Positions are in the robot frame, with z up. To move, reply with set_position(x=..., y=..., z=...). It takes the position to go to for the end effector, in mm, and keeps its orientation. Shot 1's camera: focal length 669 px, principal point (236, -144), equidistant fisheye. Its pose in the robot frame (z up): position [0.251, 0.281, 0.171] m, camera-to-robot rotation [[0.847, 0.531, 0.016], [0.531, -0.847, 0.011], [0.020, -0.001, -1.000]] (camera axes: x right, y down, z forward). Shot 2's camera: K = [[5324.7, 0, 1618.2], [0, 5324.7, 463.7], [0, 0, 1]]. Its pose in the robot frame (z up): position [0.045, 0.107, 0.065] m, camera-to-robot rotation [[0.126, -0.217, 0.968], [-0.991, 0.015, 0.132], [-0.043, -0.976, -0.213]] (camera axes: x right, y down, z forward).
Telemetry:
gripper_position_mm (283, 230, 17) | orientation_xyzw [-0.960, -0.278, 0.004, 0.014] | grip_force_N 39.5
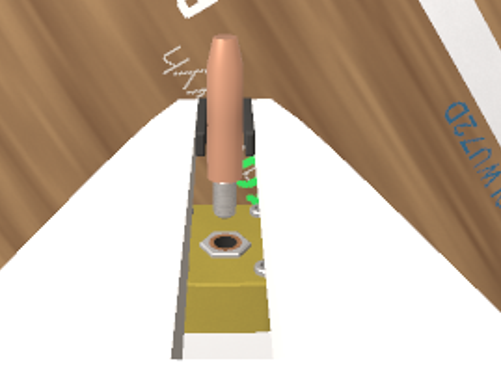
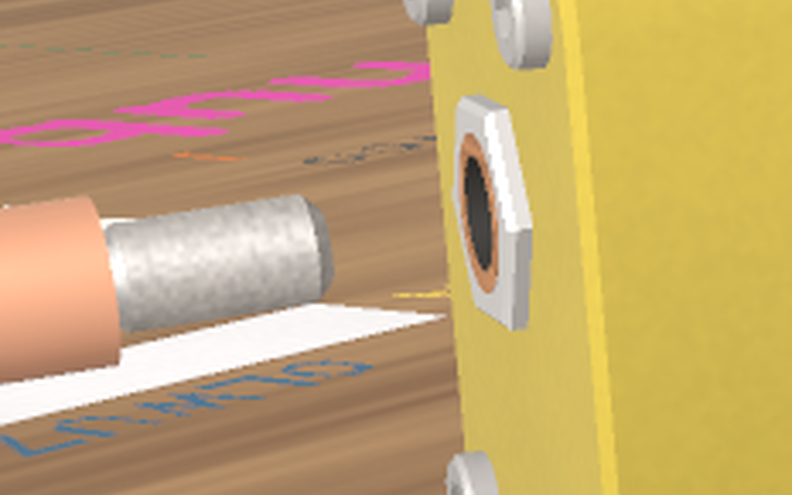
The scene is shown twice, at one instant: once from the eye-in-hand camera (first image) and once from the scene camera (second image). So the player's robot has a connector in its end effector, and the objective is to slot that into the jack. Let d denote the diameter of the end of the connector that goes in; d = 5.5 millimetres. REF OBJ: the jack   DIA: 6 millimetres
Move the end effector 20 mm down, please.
set_position(x=283, y=230, z=-3)
